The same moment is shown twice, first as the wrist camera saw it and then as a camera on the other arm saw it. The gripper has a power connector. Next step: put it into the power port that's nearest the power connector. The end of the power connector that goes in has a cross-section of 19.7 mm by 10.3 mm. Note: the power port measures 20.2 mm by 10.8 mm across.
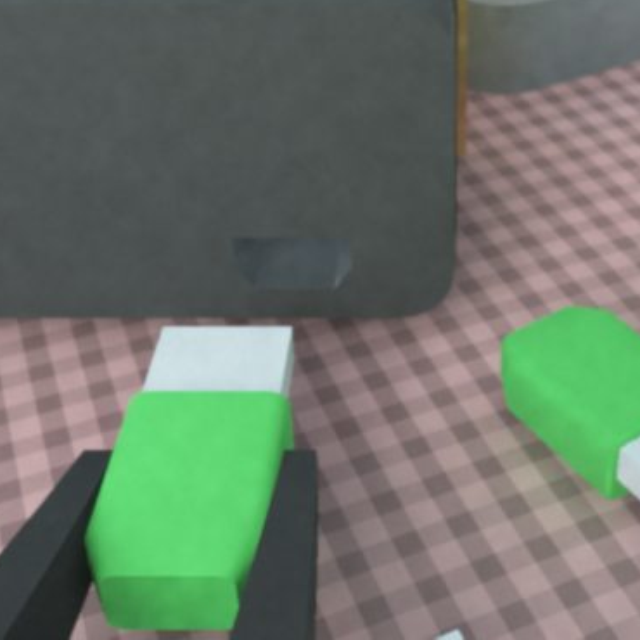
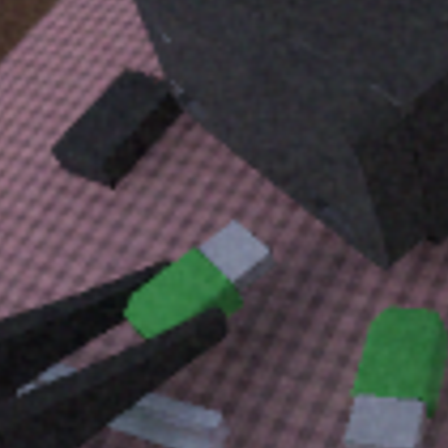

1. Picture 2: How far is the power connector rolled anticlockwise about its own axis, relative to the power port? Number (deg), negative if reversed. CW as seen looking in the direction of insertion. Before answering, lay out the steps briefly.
Across its tip, its midline runs from [240, 229] to [276, 261]
Matched to the power port, that would run from [240, 229] to [276, 261]
So it's rolled about 0°
Final answer: 0
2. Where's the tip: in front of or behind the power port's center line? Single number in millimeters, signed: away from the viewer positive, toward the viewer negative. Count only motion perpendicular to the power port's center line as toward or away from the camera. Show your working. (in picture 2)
Picture 2: tip at [257, 245], power port at [329, 211]
Picture 1: tip at [230, 352], power port at [292, 263]
Let g be the gap along the axis, d the offset away from picture 2's camera, and s the offset downward in picture 2
s ≈ -5.6 mm
In picture 2 it looks 24.3 mm out along the axis: 0.95 g + 0.3 d = 24.3
In picture 1 it looks 15.1 mm out along the axis: 0.59 g + 0.7 d + 0.39 s = 15.1
Solving: g = 24.2 mm, d = 4.3 mm
Final answer: 4.3
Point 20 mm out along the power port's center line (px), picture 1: [278, 337]
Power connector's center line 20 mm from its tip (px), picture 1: [208, 445]
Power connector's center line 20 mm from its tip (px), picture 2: [208, 283]
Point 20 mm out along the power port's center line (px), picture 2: [281, 249]
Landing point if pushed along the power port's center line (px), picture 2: [315, 200]
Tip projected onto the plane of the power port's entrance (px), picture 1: [252, 261]
